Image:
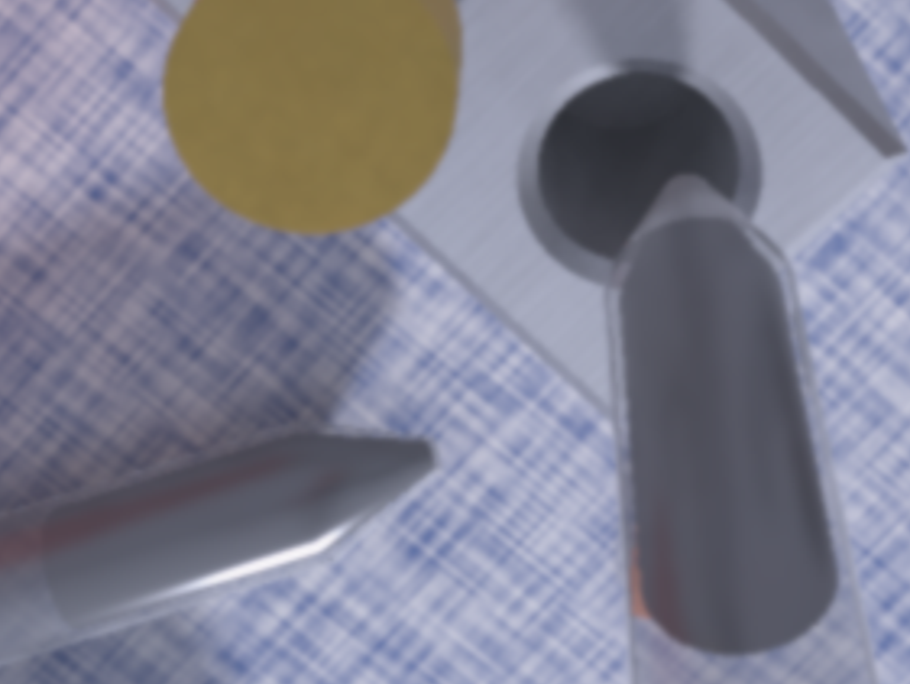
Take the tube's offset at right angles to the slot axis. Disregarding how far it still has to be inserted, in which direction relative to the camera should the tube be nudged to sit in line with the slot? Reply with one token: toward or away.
toward
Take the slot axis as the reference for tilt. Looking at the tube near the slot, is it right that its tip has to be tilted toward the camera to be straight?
No
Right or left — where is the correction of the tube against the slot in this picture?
Left
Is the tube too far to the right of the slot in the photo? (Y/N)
Y
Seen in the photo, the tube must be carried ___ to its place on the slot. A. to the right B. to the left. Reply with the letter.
B
